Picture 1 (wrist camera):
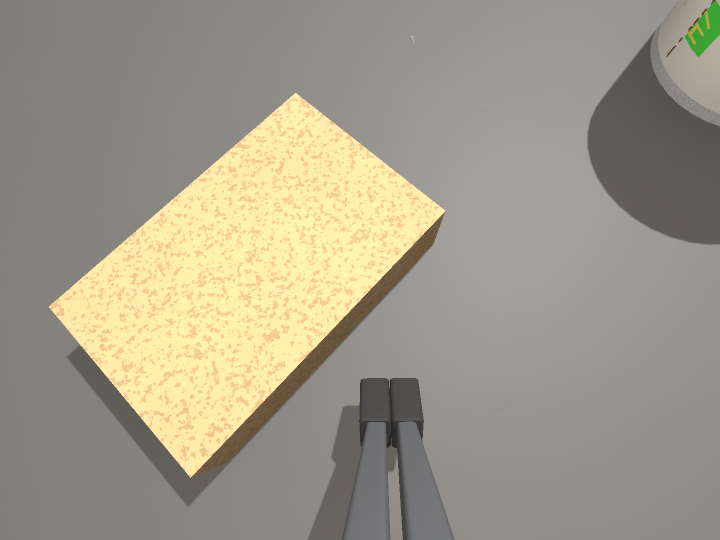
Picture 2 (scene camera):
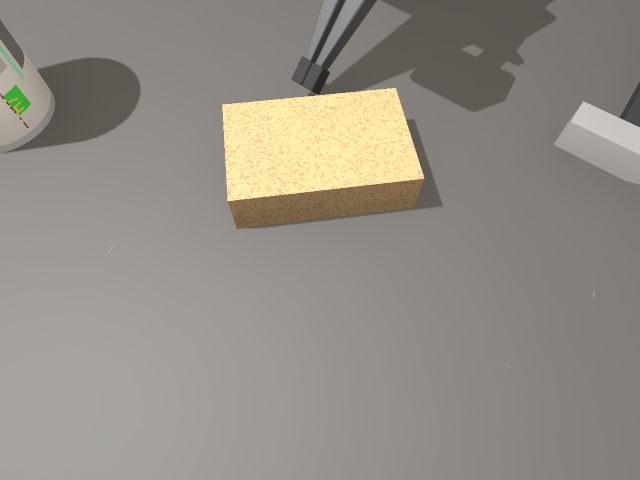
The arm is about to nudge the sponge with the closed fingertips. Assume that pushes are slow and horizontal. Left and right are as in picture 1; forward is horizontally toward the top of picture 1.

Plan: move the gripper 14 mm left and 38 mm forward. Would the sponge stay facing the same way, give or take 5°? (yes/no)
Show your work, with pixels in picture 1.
The push goes from [389, 391] to [341, 269].
In picture 1, it goes mostly up.
The center of mass is at [263, 272].
The push's line passes right of the center of mass.
Pushing up, right of the center of mass, turns it counterclockwise.
Answer: no

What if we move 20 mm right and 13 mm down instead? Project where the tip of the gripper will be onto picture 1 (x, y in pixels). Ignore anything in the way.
[452, 392]

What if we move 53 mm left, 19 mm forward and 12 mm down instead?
[231, 332]

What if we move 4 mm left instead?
[374, 391]
